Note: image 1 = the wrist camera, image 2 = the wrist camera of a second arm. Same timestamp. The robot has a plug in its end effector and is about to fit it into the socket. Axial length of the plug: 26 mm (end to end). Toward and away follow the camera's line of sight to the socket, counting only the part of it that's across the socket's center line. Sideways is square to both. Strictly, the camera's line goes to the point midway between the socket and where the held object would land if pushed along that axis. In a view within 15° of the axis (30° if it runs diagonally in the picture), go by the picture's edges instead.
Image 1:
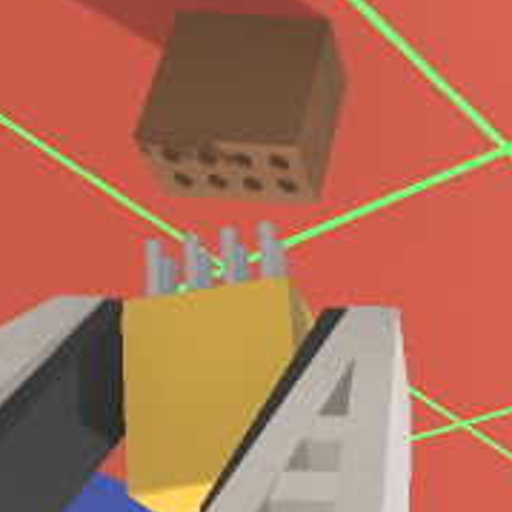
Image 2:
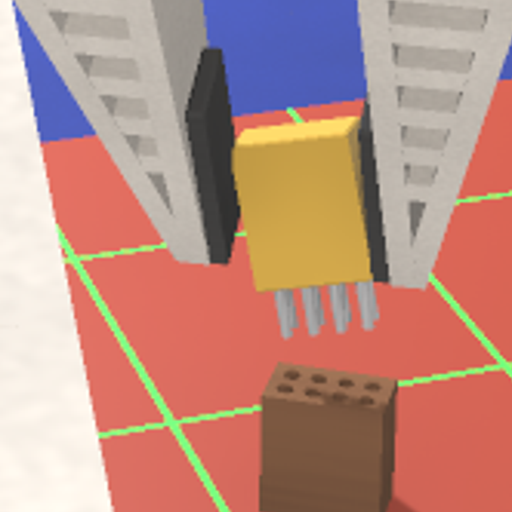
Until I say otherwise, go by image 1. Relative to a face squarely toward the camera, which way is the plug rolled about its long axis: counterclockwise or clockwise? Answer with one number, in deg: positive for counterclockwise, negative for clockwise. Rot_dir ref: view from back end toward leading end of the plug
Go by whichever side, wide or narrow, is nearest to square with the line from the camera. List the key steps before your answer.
Across its leading end, its midline runs from [155, 253] to [276, 234]
Square to the camera, that would run from [151, 243] to [279, 243]
So it's rolled about 18° counterclockwise
Answer: 18

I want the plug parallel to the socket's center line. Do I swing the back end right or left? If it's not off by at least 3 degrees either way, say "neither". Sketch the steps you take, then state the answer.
Leading end at [216, 243]
20 mm back along its center line: [228, 434]
If it were straight, that would be at [163, 423]
The difference has a component of 65.9 px right
At about 12.02 px/mm, that's 65.9 / 12.02 = 5.5 mm
Its back end leans asin(5.5 / 20) = 16° that way, so its leading end points left
Answer: Left

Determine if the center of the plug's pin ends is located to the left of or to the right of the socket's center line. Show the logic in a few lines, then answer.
Leading end at [216, 243], socket at [228, 172]
Gap along the axis ≈ 8.0 mm
Pushed straight in, it lands at [235, 179]
Its miss has a component of 8.6 px right
Scale that way ≈ 10.95 px/mm
Offset = 8.6 / 10.95 = 0.8 mm
Answer: Right
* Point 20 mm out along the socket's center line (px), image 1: [178, 340]
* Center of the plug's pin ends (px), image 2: [330, 327]
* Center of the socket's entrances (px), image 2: [329, 387]
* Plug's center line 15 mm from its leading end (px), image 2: [309, 214]
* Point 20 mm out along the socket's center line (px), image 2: [333, 247]
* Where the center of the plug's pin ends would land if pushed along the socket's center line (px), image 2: [329, 382]

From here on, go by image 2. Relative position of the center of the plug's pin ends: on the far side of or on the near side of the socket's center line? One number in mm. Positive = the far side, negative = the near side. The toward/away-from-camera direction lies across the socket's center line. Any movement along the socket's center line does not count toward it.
1.2

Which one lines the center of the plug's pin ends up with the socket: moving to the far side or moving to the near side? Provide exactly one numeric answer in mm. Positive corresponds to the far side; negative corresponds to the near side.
-1.2
